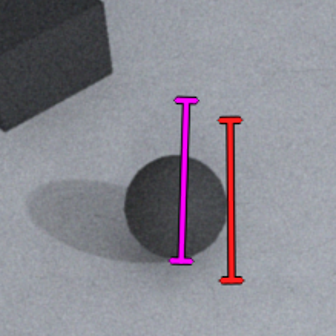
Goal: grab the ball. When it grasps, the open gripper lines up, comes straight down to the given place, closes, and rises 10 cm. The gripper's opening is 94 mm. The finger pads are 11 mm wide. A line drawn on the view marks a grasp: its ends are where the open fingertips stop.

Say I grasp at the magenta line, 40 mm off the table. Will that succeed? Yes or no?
No
